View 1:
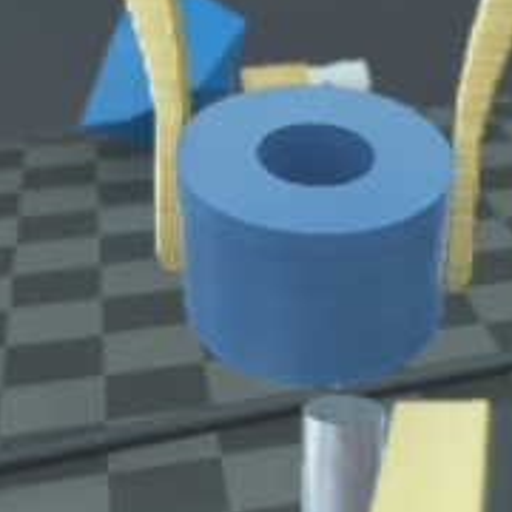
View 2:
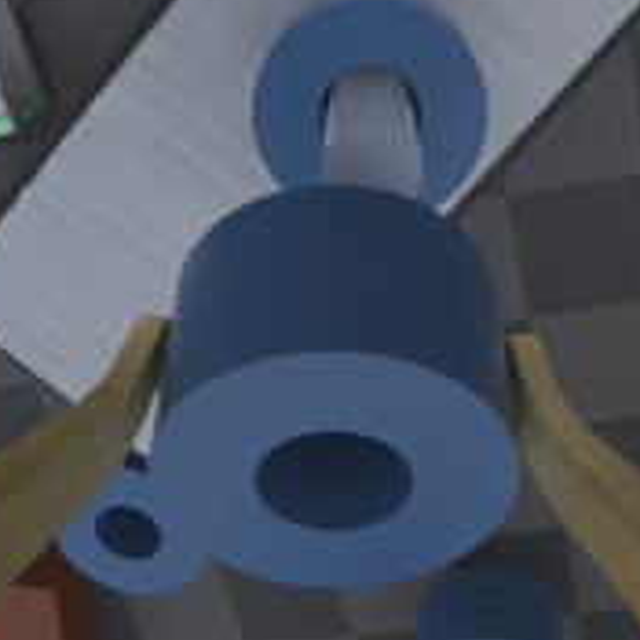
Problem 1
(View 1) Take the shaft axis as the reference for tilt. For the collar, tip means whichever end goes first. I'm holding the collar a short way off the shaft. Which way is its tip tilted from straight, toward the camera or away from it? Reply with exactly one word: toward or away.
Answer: away
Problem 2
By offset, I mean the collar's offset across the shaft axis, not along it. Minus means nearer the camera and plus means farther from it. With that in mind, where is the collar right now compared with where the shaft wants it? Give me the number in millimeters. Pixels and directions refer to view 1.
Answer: -9.0 mm
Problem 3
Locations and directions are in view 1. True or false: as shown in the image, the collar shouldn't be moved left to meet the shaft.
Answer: True
